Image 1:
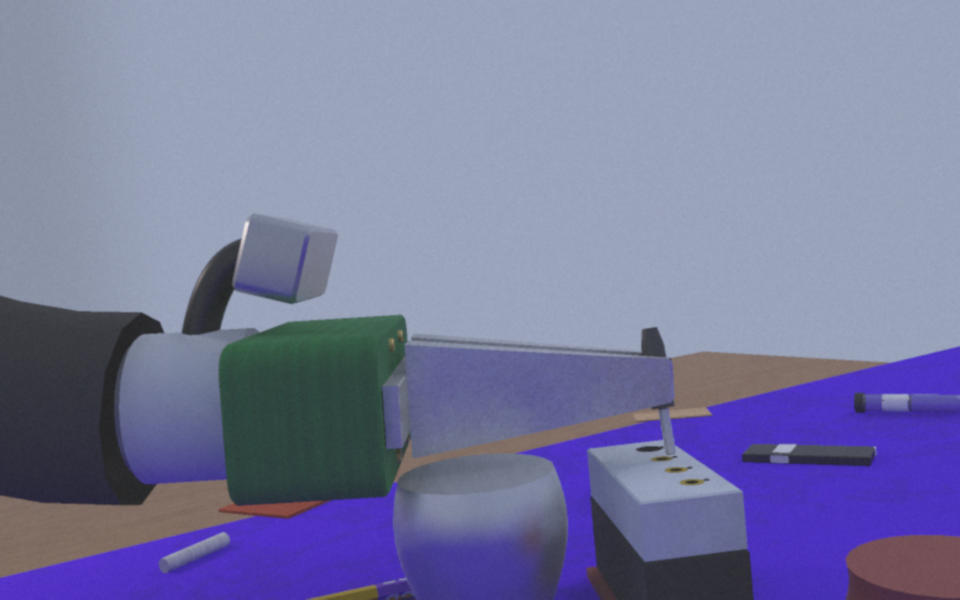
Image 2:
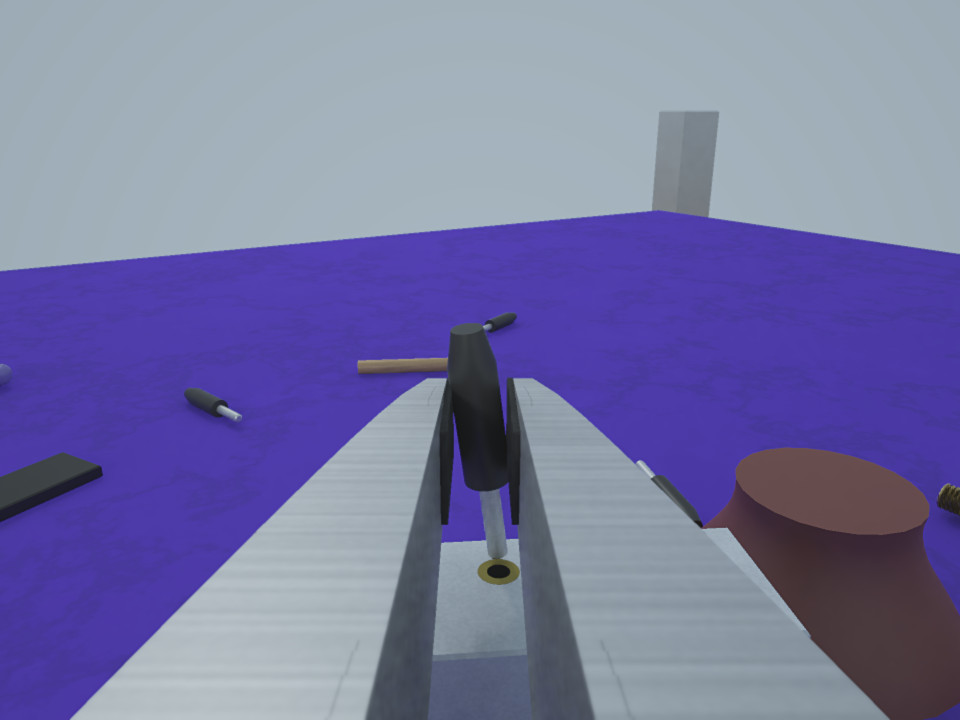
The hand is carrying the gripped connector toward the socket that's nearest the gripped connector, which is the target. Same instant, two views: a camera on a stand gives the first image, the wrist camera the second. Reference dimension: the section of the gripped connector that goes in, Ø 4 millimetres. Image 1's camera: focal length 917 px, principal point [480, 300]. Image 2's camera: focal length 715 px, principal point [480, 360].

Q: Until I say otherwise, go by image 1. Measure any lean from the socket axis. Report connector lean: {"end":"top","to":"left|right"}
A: {"end":"top","to":"left"}

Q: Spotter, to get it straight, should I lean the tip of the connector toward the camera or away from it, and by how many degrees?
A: Away from the camera, 6°

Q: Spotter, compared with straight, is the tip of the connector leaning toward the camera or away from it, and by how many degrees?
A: Toward the camera, 6°

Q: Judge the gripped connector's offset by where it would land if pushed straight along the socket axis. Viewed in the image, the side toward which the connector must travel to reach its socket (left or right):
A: Left
